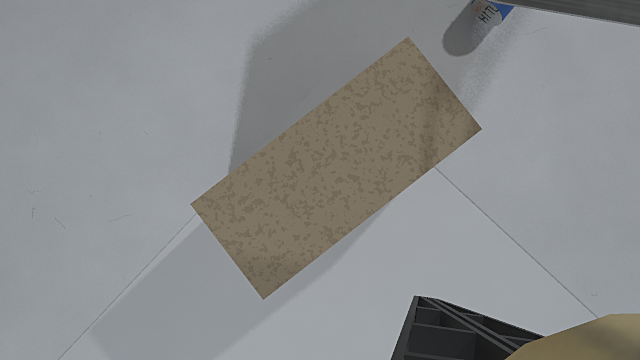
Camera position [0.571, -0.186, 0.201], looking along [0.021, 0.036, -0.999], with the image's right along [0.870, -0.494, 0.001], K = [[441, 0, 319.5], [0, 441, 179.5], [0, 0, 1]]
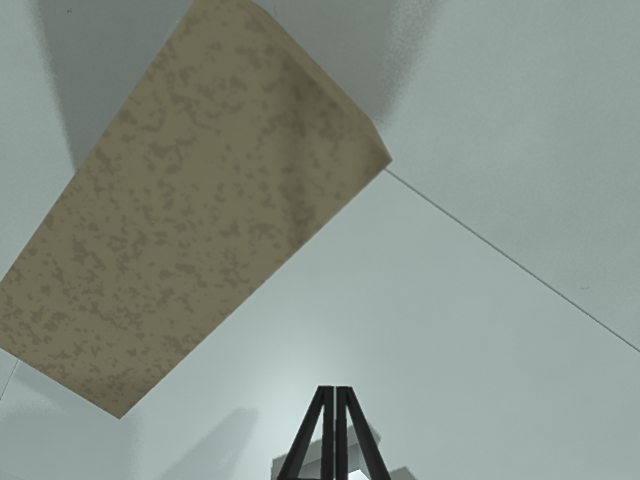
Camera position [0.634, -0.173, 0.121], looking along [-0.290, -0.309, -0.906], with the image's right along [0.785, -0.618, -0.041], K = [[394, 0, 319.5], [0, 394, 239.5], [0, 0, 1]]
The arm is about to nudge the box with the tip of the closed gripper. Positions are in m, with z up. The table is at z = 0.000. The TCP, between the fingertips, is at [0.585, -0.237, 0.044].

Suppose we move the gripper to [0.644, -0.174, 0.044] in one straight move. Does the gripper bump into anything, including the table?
Yes
